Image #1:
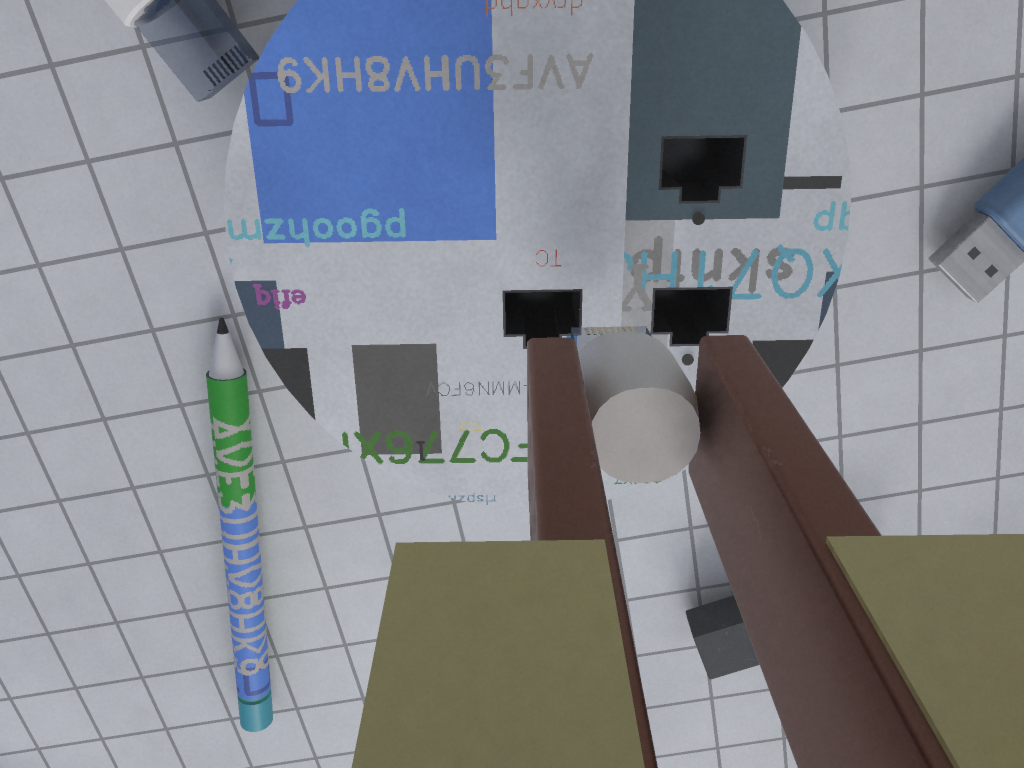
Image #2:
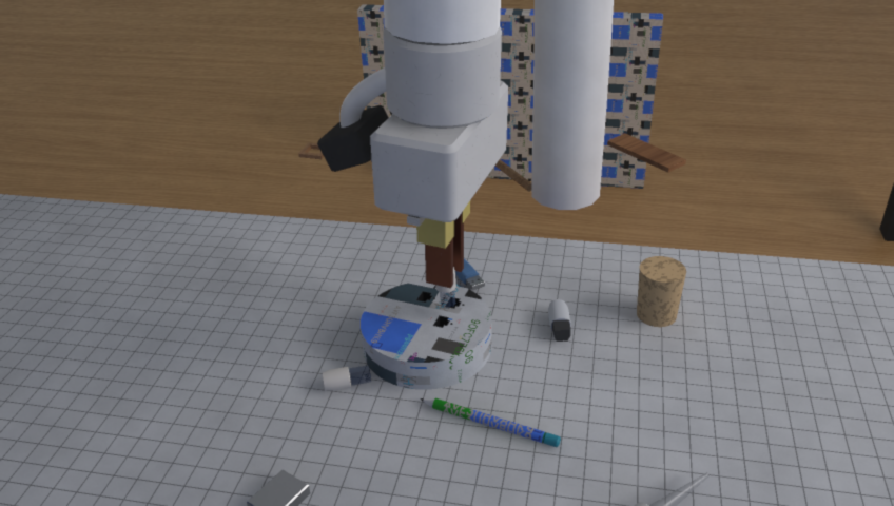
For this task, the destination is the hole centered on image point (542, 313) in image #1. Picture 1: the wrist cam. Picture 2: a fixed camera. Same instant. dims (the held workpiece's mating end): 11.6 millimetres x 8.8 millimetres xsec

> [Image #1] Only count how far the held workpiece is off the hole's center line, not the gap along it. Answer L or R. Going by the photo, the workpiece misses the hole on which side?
R
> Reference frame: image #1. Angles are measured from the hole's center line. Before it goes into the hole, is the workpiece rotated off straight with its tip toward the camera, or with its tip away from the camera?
It's rotated with its tip away from the camera.
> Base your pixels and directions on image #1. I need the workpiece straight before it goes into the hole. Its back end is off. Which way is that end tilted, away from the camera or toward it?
Toward the camera.
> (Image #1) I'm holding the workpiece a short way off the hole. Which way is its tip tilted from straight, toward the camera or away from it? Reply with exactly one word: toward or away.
away
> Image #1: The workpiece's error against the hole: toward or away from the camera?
Away
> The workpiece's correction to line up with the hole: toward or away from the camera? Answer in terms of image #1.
Toward
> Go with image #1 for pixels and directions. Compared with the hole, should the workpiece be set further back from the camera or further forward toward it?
Further forward
